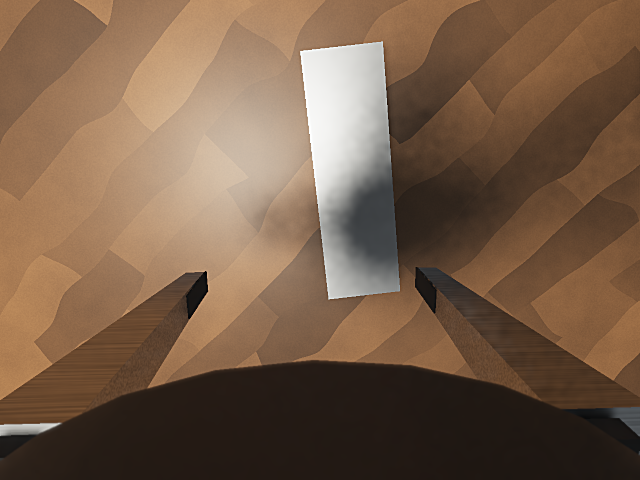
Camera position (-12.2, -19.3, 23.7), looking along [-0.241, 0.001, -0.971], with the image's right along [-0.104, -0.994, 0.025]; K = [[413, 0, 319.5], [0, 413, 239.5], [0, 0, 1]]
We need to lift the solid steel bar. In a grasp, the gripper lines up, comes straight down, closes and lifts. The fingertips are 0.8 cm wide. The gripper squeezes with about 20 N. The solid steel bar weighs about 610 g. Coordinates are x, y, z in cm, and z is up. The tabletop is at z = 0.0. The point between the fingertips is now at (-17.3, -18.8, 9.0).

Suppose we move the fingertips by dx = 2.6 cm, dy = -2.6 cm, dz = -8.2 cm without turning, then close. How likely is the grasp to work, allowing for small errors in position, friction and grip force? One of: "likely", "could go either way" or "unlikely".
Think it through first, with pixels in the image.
Open fingertips: (281, 181) and (421, 179)
Their height above the table: 0.8 cm
Way in: clear.
The fingers overlap it by 0.7 cm from their tips.
Width at the pads: 4.1 cm
Once gripped, the pads press on it about 5° from head-on.
Weight: about 610 g
Center of mass: (352, 178), 0.1 cm horizontally from the middle of where it's gripped
The pads can hold that.
Answer: likely

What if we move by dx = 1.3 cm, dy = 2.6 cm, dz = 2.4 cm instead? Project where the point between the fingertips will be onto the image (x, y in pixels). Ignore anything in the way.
(225, 274)

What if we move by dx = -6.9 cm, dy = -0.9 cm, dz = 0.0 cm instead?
(352, 433)
